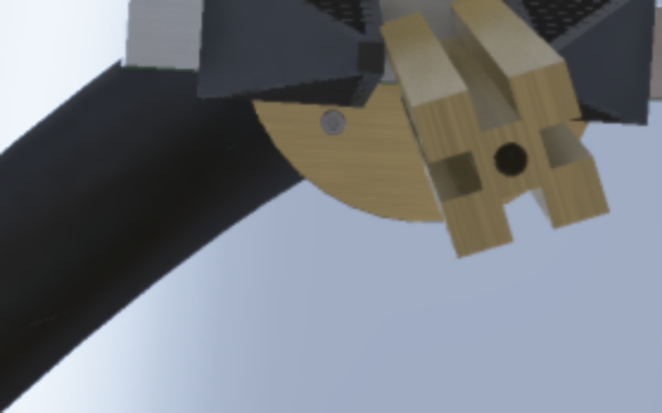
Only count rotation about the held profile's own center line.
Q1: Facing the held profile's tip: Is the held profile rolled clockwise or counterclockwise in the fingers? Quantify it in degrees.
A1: counterclockwise, 21°
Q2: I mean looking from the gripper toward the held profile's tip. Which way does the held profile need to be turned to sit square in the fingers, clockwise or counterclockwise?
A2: counterclockwise
